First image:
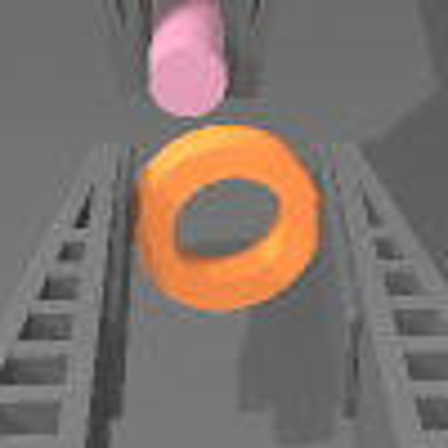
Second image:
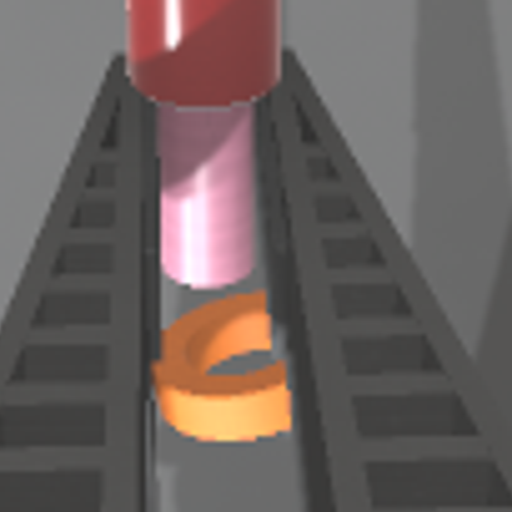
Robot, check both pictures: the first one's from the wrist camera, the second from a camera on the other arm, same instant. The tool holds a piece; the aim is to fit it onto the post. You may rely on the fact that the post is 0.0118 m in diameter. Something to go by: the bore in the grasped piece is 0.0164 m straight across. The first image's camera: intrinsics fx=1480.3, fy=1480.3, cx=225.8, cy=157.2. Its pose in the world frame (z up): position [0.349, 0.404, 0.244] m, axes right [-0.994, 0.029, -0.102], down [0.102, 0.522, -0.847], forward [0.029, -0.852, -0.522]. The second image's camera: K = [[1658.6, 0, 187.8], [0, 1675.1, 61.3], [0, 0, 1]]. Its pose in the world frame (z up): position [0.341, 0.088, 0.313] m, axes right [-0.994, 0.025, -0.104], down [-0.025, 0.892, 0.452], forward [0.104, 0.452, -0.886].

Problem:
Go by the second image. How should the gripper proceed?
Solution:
Tilt the piece's back end 11 deg left, pivoting on its leading end. Shift the piece 4.4 mm left and 11.3 mm to the near side. Then guide it straight on.
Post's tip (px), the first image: (187, 82)
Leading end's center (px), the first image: (220, 208)
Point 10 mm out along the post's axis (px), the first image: (187, 111)
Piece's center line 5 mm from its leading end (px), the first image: (227, 224)
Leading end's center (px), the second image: (242, 341)
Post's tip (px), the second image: (208, 262)
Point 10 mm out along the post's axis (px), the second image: (209, 330)
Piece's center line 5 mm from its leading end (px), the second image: (249, 372)
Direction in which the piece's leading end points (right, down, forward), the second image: [-0.20, -0.91, -0.36]
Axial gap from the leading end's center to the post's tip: 19.0 mm
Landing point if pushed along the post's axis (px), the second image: (241, 219)
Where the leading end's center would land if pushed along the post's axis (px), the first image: (217, 147)
